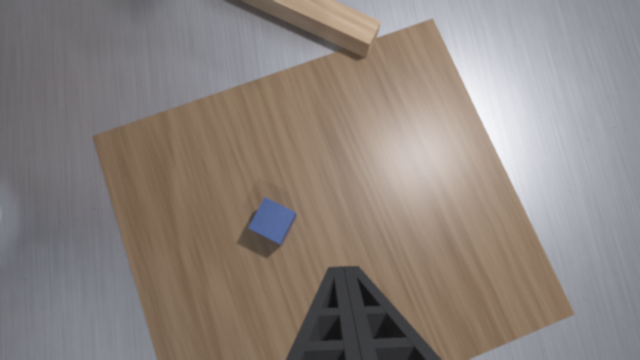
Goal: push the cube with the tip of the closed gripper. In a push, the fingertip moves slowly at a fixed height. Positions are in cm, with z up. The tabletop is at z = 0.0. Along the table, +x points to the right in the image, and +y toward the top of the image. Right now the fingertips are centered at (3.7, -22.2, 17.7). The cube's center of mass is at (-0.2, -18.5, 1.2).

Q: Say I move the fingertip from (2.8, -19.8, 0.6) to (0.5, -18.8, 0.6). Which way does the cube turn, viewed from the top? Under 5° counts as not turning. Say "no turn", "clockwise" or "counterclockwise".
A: no turn
